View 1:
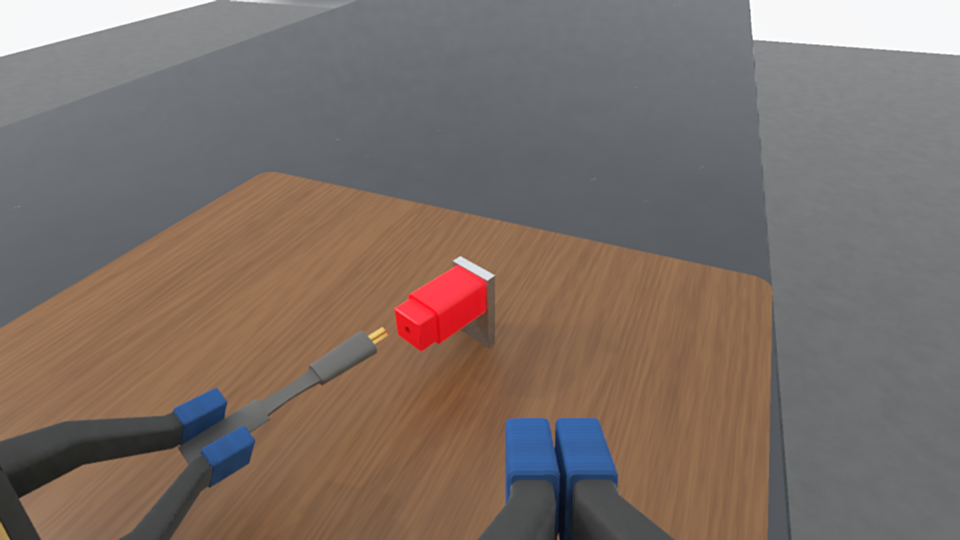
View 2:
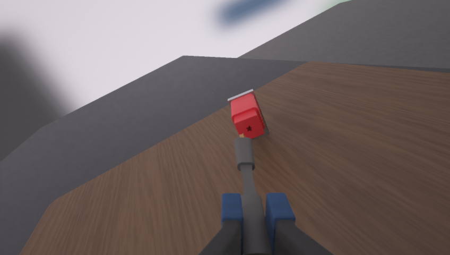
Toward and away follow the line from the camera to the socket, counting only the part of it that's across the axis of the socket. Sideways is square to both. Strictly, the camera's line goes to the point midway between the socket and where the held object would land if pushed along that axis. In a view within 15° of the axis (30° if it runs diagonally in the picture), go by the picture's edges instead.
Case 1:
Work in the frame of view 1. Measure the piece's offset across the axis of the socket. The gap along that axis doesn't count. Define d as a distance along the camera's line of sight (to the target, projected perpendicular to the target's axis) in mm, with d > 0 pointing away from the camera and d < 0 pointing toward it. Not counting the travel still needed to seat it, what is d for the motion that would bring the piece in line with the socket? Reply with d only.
-3

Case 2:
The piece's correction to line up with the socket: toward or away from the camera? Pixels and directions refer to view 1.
Toward

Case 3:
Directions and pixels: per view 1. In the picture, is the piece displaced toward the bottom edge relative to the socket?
No

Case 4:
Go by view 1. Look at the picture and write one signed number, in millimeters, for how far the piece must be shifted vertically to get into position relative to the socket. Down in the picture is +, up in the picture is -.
+6 mm
